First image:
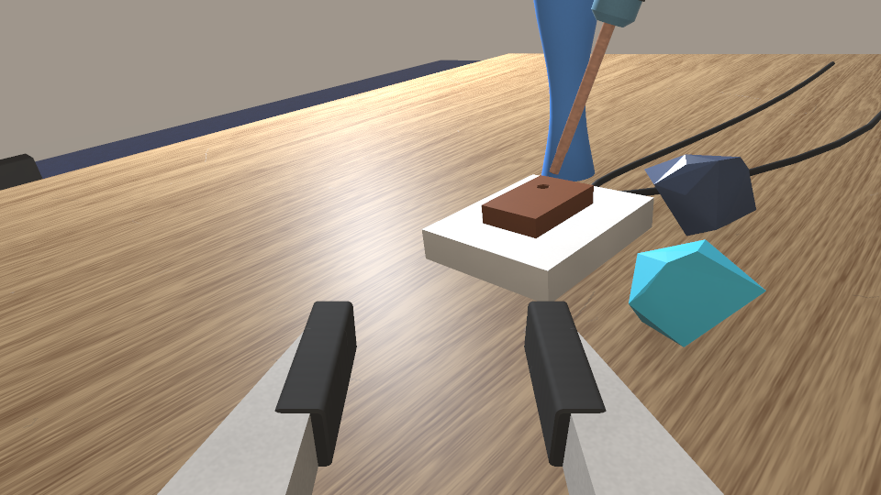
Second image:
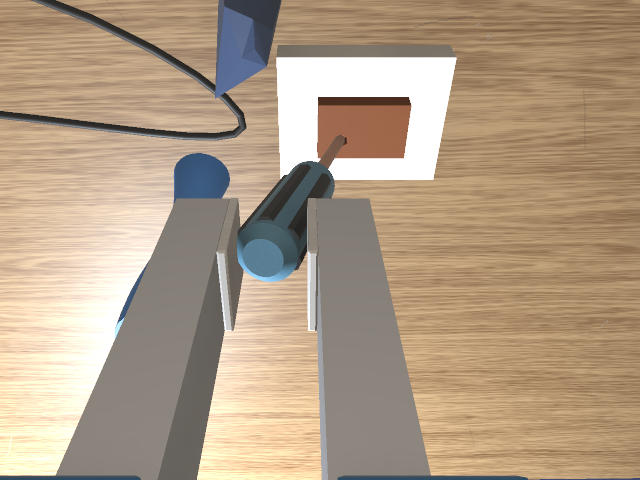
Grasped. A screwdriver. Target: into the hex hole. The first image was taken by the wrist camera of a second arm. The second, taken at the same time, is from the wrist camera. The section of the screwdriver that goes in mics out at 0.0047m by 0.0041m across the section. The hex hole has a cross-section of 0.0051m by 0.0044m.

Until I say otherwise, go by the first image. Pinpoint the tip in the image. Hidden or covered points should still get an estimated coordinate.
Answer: x=553, y=172
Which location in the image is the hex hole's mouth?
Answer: x=543, y=186
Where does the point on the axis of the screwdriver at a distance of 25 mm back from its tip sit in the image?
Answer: x=574, y=116
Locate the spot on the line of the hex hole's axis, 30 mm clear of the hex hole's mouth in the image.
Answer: x=541, y=118
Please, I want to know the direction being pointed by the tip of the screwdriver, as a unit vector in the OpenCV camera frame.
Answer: [-0.24, 0.85, 0.47]
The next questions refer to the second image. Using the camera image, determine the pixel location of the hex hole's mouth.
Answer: x=342, y=140
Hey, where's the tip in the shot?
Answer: x=340, y=139
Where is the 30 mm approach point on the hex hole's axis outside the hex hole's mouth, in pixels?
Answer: x=346, y=176
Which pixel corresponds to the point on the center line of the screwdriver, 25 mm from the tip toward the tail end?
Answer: x=330, y=154
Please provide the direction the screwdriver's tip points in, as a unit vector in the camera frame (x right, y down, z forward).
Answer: [0.22, -0.41, 0.88]
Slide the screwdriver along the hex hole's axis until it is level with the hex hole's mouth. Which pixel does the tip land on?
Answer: x=339, y=131
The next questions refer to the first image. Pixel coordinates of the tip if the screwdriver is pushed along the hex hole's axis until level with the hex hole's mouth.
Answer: x=553, y=187
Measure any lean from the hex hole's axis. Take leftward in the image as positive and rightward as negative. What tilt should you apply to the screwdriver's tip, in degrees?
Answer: -20°
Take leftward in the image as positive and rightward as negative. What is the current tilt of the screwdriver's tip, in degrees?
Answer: 20°
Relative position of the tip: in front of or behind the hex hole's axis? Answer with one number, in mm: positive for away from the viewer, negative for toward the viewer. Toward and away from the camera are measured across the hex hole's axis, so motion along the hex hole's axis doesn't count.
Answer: -1
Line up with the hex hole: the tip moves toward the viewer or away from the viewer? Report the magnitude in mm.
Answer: 1 mm away
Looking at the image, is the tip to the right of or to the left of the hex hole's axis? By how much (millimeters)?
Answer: 5 mm right
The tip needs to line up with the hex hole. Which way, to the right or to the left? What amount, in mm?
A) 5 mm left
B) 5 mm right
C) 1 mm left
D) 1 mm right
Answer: A
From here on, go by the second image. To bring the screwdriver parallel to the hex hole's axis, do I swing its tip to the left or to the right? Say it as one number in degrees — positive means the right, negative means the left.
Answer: -10
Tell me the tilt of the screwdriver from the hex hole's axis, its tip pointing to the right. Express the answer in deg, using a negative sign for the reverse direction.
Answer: 10
